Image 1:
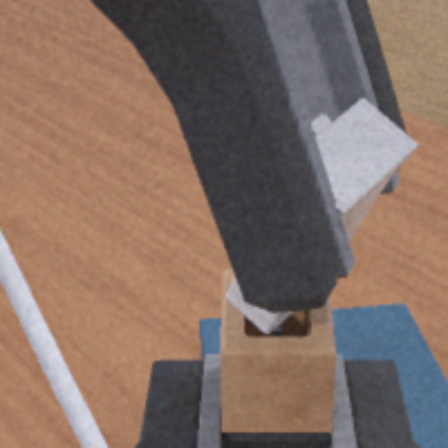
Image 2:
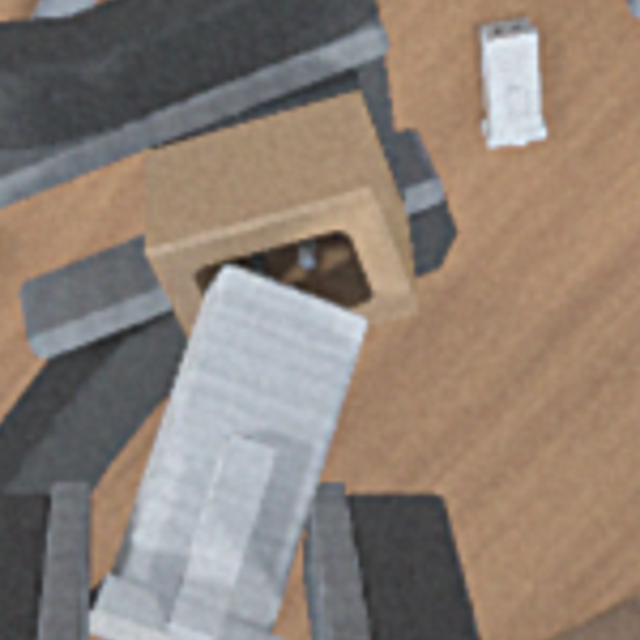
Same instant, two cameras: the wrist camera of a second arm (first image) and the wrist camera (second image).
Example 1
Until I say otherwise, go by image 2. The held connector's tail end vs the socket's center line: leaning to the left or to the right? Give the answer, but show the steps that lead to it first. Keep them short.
Leading end at [286, 304]
20 mm back along its center line: [184, 618]
If it were straight, that would be at [301, 561]
The difference has a component of 123.1 px to the left
At about 18.6 px/mm, that's 123.1 / 18.6 = 6.6 mm
Its tail end leans asin(6.6 / 20) = 19° that way, so its leading end points to the right
Answer: Left
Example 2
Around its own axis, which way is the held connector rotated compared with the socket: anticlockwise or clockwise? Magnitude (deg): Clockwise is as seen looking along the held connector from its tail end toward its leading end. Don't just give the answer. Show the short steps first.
Across its leading end, its midline runs from [216, 276] to [356, 331]
Matched to the socket, that would run from [219, 297] to [356, 311]
So it's rolled about 37° clockwise
Answer: Clockwise, 37 degrees
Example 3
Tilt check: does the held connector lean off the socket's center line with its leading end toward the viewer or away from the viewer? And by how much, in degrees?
Toward, 23 degrees
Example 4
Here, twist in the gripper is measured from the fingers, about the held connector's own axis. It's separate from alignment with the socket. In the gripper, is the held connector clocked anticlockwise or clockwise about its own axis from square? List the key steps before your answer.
Across its leading end, its midline runs from [216, 276] to [356, 331]
Square in the fingers, that would run from [213, 283] to [359, 325]
So it's rolled about 13° clockwise
Answer: Clockwise
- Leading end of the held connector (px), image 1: [274, 289]
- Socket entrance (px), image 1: [276, 306]
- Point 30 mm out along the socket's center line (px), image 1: [280, 5]
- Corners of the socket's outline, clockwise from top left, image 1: [244, 278], [307, 278], [311, 337], [243, 337]
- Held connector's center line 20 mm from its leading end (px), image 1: [345, 167]
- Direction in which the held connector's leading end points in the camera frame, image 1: [-0.27, 0.56, 0.79]
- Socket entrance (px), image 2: [284, 285]
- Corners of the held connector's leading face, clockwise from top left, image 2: [227, 260], [370, 316], [343, 345], [205, 292]
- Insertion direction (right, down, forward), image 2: [0.00, -0.62, 0.79]
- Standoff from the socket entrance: 1.9 mm
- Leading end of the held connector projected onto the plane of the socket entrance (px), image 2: [285, 282]
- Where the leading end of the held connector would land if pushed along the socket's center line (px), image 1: [274, 305]
